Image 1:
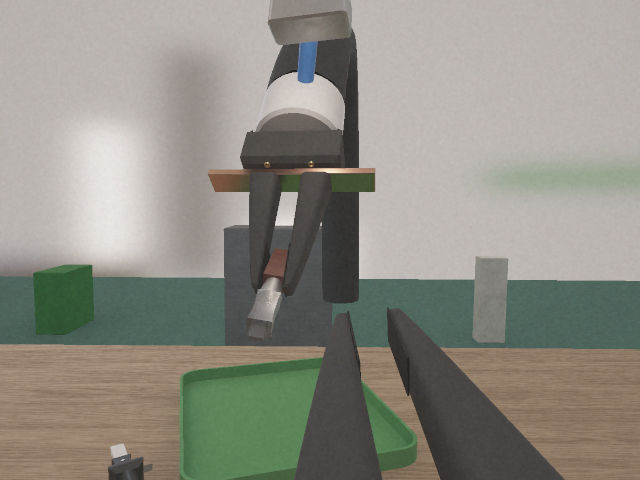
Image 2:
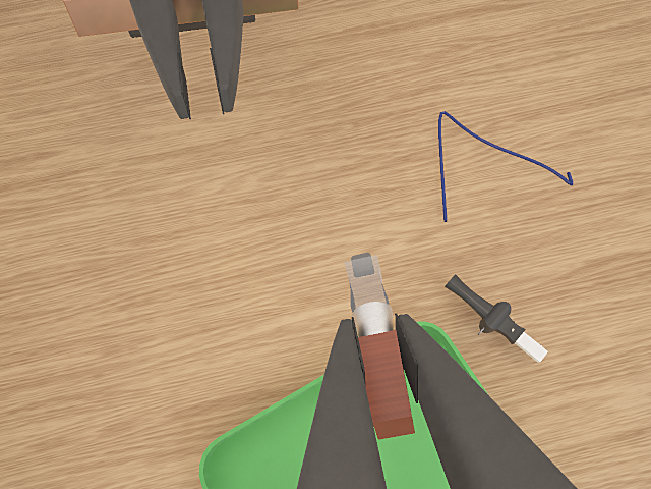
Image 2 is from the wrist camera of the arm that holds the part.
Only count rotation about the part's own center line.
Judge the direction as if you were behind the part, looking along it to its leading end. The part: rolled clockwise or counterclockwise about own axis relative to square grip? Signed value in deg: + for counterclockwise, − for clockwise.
10
